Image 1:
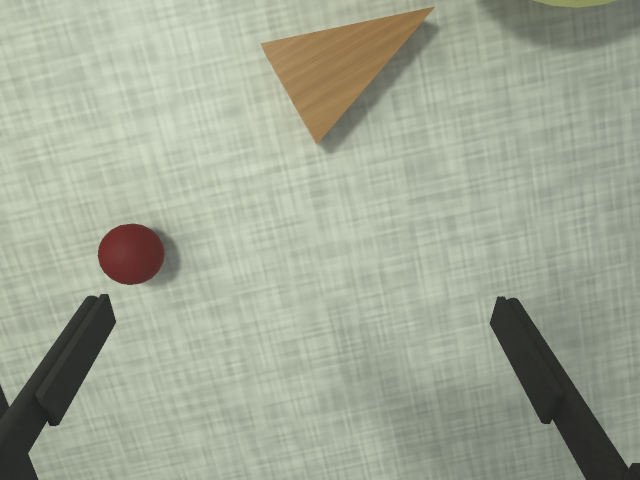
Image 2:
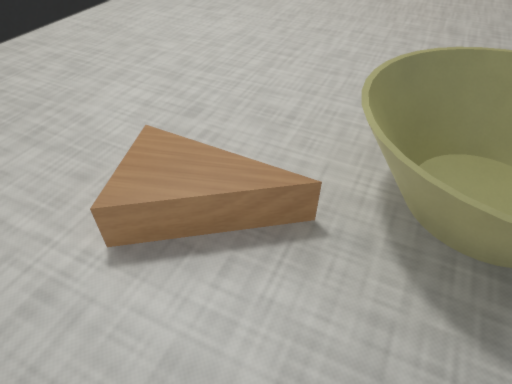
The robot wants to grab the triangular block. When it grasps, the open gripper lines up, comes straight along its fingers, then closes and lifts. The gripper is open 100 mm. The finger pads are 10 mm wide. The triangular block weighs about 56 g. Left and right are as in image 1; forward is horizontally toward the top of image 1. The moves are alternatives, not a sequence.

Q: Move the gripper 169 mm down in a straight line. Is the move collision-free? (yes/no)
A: yes

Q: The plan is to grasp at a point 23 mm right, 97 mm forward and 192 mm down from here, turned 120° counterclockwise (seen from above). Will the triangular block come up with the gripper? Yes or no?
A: Yes

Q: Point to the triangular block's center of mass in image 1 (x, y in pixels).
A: (335, 70)
